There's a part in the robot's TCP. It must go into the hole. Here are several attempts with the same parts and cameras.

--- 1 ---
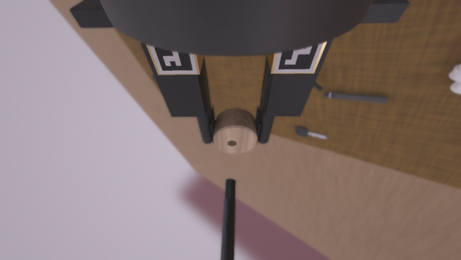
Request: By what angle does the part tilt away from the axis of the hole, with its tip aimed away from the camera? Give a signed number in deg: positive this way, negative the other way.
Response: -6
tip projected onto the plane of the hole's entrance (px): (231, 142)
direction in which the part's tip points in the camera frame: [0.04, -0.80, 0.59]

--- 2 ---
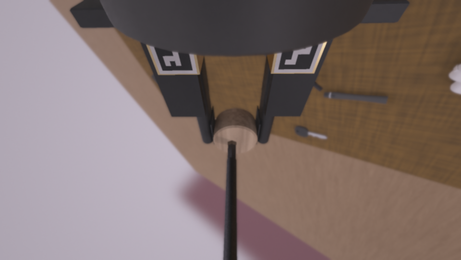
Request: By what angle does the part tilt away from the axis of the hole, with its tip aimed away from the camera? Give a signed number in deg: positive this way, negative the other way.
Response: 0
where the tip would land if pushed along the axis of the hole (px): (231, 143)
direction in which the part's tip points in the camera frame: [0.02, -0.74, 0.68]

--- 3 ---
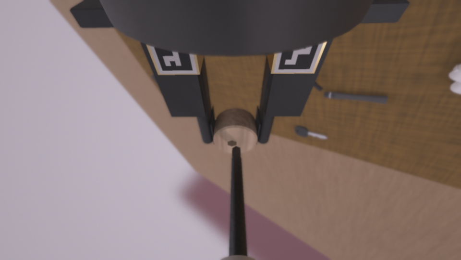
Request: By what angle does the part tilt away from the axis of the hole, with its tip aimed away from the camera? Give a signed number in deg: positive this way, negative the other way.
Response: 22
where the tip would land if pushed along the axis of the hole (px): (236, 143)
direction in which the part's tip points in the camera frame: [0.02, -0.43, 0.90]
